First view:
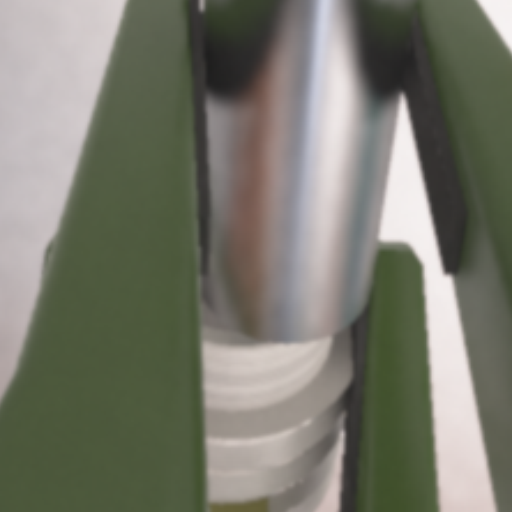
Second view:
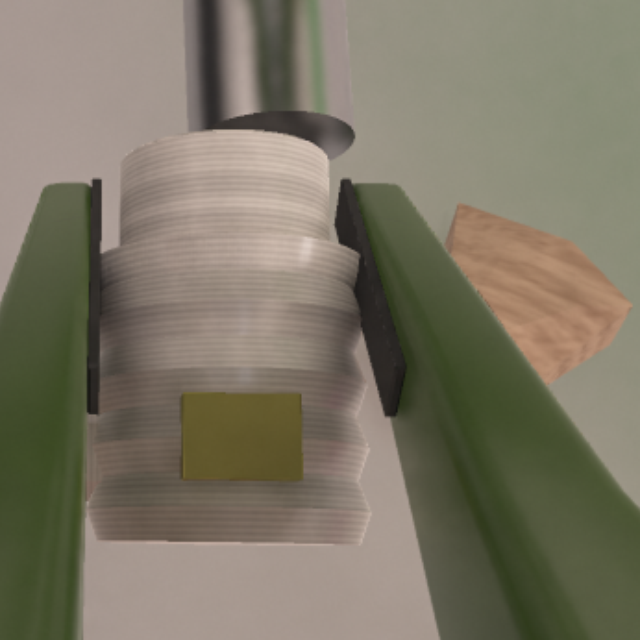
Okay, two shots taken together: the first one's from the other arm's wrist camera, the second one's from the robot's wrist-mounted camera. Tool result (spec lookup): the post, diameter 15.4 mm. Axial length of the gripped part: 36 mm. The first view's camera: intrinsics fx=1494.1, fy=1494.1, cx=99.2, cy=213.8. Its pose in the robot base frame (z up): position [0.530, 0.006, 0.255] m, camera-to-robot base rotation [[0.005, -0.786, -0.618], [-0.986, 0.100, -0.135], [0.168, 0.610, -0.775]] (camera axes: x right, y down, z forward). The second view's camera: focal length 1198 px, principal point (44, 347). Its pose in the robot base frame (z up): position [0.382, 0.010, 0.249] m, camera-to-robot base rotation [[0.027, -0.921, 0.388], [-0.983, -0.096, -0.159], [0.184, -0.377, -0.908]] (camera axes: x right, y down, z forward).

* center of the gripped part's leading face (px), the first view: (235, 257)
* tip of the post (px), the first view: (283, 274)
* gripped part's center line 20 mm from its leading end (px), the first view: (223, 377)
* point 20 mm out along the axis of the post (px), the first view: (272, 405)
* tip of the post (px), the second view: (270, 144)
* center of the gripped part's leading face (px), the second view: (222, 163)
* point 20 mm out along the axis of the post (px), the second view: (282, 352)
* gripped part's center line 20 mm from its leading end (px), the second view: (224, 369)
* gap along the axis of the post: 1 mm
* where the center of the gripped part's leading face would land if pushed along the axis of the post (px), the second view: (222, 156)
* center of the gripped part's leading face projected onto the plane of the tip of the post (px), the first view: (235, 252)
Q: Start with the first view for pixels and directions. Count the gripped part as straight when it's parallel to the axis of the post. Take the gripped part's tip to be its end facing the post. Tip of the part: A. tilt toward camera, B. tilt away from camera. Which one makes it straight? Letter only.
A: B
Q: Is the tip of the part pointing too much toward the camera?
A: Yes
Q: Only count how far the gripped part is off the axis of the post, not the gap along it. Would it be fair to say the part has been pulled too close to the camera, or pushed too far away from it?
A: pushed
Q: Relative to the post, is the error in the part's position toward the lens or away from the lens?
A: Away from the lens
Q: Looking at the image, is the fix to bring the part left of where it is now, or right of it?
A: The fix is to bring it right.
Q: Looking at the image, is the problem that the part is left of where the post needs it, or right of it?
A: It's left of it.
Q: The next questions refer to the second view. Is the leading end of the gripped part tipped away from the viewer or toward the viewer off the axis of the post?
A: toward
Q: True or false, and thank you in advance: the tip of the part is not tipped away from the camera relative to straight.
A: True
